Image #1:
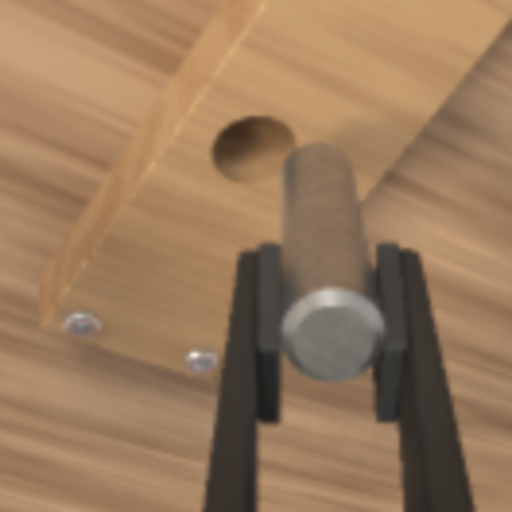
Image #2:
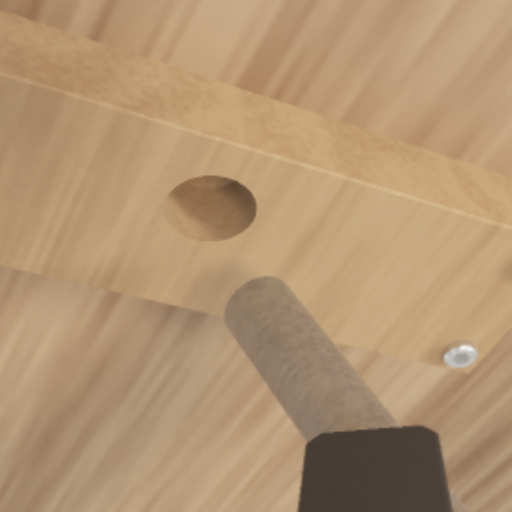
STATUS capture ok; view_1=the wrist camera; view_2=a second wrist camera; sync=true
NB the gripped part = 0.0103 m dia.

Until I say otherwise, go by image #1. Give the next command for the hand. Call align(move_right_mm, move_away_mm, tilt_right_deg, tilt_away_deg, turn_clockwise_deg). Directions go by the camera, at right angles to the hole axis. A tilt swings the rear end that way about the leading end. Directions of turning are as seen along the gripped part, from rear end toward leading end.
align(-8.1, 3.0, 4, 24, 0)
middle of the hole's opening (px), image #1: [254, 150]
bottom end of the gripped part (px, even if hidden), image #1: [317, 174]
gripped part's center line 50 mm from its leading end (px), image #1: [331, 325]
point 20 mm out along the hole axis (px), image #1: [274, 240]
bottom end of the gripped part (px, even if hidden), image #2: [254, 302]
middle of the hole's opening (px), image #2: [210, 209]
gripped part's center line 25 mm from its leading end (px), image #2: [336, 412]
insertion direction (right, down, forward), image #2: [-0.11, -0.74, 0.66]
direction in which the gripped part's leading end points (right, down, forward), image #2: [-0.47, -0.53, 0.71]
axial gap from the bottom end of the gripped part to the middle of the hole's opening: 12.2 mm
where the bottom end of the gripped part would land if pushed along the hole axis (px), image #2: [250, 240]
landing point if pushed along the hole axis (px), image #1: [302, 122]

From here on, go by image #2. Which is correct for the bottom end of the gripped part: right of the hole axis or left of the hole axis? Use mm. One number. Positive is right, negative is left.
5.5

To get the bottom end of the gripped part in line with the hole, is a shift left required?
yes
